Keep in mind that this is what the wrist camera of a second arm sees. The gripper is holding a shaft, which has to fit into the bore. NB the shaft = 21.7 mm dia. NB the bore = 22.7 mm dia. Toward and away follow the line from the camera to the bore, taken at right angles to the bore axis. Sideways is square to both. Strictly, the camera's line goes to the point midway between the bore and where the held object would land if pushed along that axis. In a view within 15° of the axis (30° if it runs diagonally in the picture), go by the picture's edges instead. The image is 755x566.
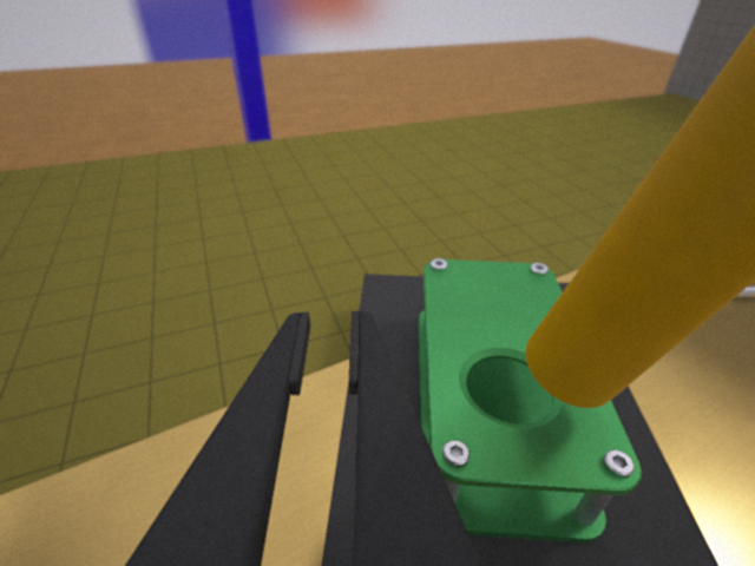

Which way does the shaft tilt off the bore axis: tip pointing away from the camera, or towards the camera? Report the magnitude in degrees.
6° away

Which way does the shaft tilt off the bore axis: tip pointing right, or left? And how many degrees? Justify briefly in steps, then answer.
Tip at x=570, y=364
50 mm back along its center line: x=729, y=193
If it were straight, that would be at x=657, y=158
The difference has a component of 77.1 px right
At about 7.51 px/mm, that's 77.1 / 7.51 = 10.3 mm
Its upper end leans asin(10.3 / 50) = 12° that way, so its tip points left
Answer: 12° left
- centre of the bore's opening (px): x=509, y=384
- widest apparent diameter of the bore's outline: 91 px
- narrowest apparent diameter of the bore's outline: 64 px
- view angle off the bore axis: 42°
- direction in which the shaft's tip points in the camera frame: [-0.13, 0.65, 0.75]
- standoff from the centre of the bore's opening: 13.5 mm
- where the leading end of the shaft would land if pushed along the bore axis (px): x=555, y=400
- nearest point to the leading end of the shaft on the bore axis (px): x=520, y=348
